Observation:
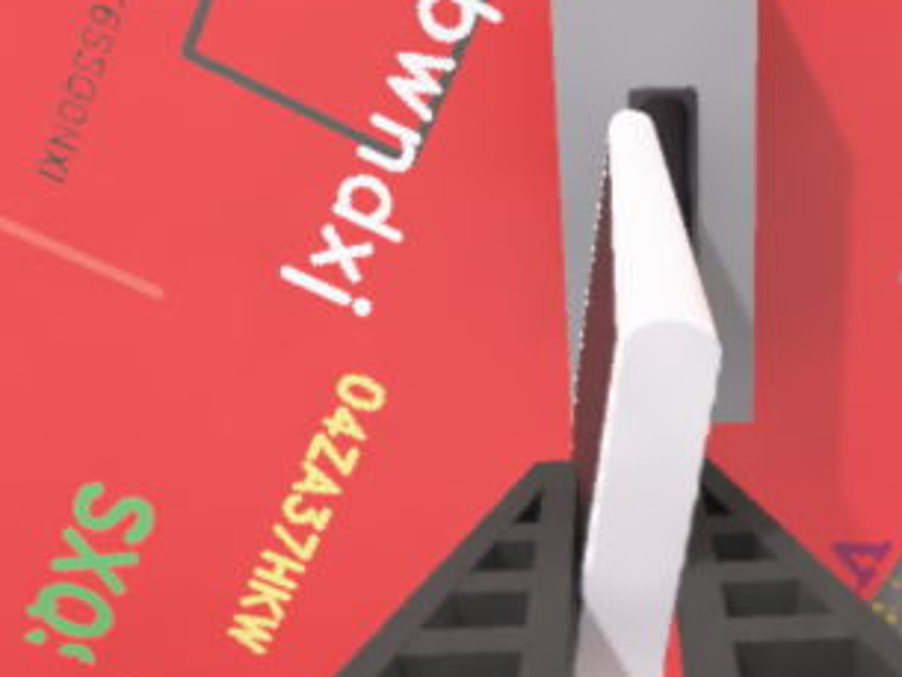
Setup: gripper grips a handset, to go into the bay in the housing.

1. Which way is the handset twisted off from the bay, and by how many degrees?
Clockwise, 10°

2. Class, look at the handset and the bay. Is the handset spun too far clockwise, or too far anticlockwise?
clockwise

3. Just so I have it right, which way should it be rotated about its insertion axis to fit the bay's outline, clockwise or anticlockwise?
Anticlockwise

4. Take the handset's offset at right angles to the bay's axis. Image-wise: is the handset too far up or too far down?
Too far down

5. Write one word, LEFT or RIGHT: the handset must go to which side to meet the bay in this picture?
RIGHT

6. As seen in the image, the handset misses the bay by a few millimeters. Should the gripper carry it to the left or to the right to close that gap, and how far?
To the right, 10.4 mm

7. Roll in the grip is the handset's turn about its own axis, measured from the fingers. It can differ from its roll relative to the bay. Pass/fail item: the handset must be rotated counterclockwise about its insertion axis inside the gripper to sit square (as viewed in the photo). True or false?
True
